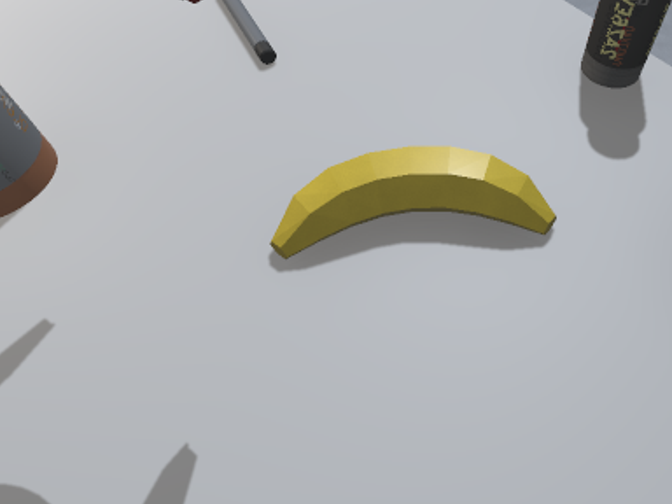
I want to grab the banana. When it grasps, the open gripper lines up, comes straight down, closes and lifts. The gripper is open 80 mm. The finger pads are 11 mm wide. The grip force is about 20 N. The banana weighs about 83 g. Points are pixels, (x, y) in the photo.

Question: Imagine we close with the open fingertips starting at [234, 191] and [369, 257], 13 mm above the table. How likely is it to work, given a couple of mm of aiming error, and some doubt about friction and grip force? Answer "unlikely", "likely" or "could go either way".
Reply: could go either way
